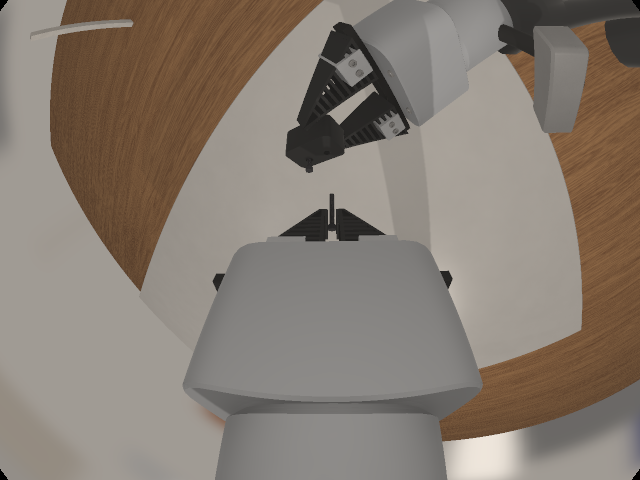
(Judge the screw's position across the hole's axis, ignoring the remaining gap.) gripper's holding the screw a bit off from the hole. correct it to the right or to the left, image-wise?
to the left
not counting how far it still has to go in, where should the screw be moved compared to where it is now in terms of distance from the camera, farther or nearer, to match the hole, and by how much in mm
nearer, 5.4 mm
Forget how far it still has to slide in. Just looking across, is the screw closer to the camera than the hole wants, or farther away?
farther away
